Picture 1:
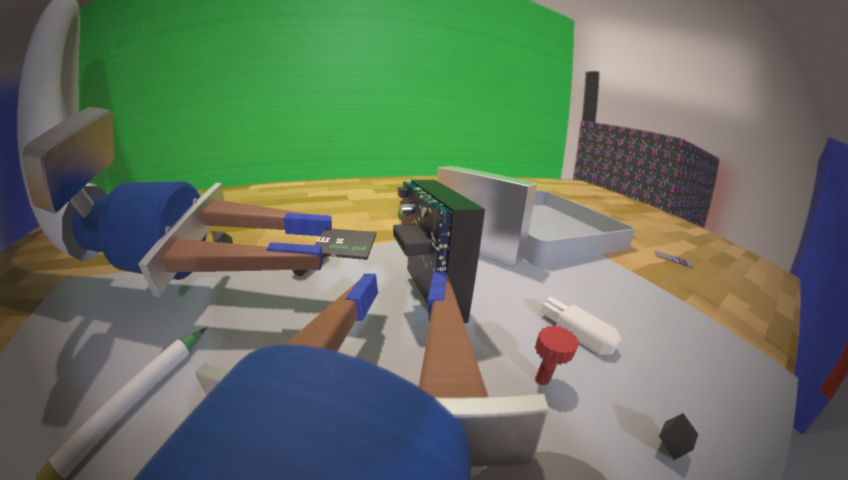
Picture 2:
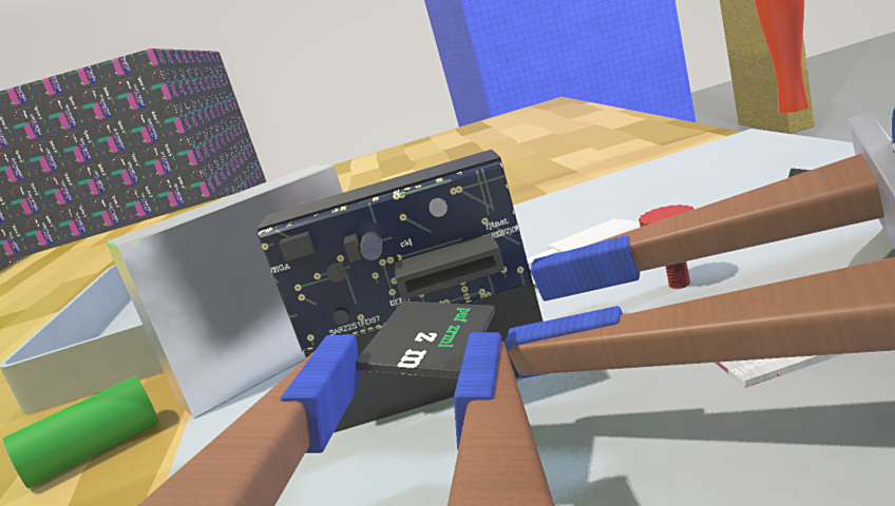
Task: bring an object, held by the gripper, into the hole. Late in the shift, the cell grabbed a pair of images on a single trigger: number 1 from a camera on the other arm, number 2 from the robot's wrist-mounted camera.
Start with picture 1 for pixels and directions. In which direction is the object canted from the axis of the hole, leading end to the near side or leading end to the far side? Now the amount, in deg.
Near side, 20.1 degrees
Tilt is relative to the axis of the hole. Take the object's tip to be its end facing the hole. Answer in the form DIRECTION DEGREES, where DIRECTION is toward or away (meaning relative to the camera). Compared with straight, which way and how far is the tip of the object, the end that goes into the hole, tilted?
toward 20.1
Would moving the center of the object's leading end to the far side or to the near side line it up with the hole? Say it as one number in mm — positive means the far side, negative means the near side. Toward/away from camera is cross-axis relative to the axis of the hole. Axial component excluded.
-4
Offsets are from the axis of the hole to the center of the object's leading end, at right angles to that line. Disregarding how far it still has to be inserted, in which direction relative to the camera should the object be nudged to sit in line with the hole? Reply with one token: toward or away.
toward
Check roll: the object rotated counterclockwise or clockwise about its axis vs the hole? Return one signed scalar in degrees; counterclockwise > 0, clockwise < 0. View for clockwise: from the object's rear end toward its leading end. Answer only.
-12.0
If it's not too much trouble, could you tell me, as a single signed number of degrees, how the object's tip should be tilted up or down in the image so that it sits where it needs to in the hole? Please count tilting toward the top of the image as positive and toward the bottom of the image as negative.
+8.6°
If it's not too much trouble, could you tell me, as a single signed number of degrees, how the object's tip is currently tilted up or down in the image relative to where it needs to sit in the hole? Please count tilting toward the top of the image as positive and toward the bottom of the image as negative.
-8.6°
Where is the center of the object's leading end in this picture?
(372, 245)
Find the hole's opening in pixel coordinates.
(398, 239)
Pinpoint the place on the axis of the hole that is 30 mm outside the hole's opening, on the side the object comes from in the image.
(343, 243)
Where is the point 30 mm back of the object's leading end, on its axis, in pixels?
(321, 240)
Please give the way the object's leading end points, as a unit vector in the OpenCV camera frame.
[1.00, 0.08, -0.03]
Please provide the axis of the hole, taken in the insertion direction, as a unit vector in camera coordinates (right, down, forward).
[0.95, -0.07, 0.31]
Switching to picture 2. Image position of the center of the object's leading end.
(448, 306)
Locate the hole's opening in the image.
(450, 273)
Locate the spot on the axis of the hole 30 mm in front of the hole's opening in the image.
(462, 313)
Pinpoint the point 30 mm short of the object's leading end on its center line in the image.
(410, 365)
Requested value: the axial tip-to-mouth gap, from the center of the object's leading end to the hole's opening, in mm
14 mm
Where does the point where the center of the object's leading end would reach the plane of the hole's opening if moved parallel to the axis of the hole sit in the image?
(443, 288)
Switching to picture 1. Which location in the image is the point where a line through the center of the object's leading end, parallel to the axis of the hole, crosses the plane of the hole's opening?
(397, 243)
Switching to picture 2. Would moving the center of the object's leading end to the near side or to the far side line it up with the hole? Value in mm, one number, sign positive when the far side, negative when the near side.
-4
